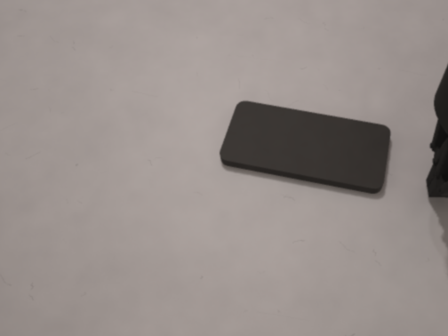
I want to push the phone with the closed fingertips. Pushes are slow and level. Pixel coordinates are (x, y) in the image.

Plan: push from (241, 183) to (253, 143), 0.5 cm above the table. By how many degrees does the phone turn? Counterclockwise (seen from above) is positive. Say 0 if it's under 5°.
-21
